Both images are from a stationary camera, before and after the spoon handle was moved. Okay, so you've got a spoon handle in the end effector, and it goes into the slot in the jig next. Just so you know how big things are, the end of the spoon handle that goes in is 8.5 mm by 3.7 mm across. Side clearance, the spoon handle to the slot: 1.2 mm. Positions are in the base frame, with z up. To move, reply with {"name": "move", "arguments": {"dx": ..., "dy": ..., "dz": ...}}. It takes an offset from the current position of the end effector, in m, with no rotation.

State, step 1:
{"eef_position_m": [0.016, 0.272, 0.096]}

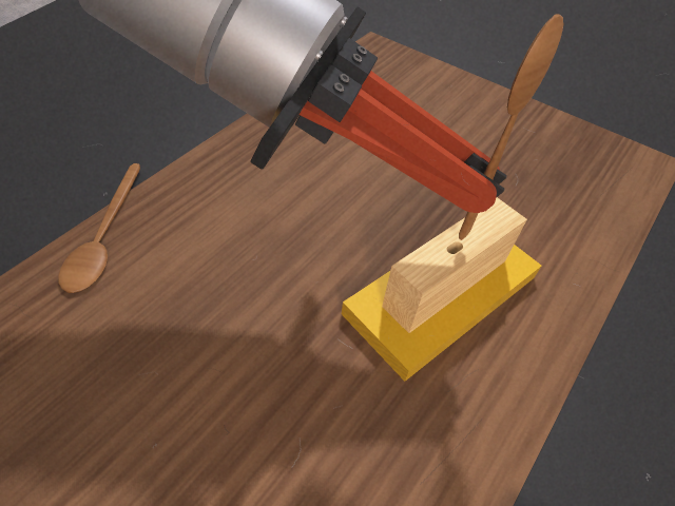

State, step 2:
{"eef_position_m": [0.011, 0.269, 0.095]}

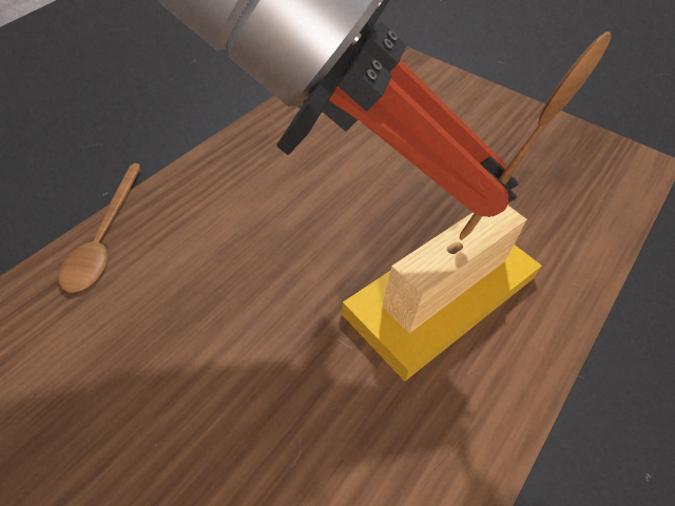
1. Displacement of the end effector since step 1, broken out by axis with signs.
[-0.005, -0.003, -0.001]
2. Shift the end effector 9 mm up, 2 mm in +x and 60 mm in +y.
{"name": "move", "arguments": {"dx": 0.002, "dy": 0.060, "dz": 0.009}}
